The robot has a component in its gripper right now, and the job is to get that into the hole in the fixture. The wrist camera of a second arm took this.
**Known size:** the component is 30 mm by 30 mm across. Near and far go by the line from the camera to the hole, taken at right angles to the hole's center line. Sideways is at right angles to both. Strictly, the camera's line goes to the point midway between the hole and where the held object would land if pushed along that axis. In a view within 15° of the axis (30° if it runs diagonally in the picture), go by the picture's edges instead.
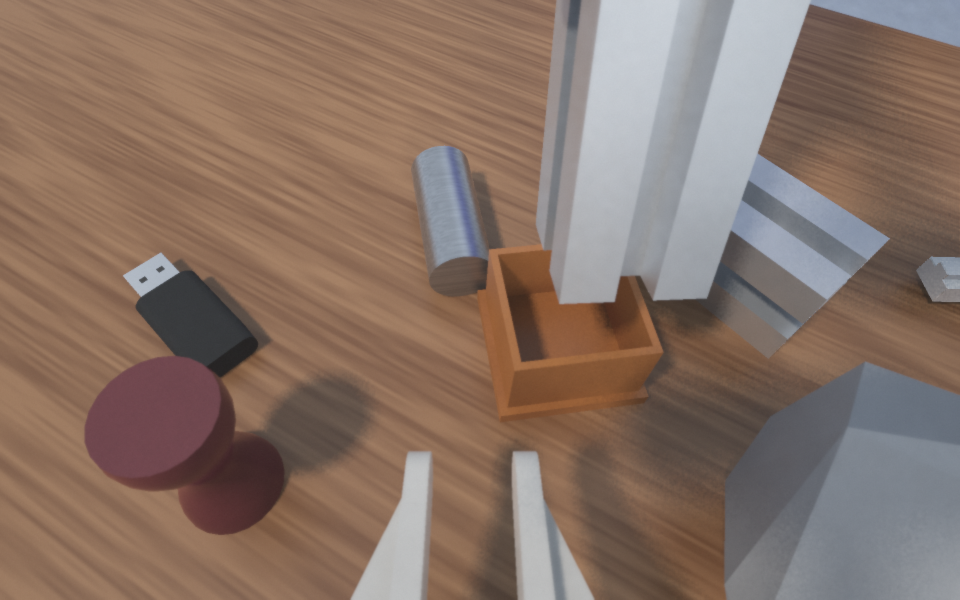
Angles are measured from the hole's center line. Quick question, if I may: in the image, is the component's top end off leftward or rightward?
It is off 7.1° leftward.
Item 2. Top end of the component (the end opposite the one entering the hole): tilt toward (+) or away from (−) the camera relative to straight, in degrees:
-15.9°
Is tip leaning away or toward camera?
toward
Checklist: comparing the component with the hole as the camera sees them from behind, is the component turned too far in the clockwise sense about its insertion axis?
Yes
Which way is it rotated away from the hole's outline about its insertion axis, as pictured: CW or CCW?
CW
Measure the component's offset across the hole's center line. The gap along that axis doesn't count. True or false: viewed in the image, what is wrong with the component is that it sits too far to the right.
True
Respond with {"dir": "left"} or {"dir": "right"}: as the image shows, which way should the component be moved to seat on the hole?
{"dir": "left"}
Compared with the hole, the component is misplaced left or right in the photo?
Right
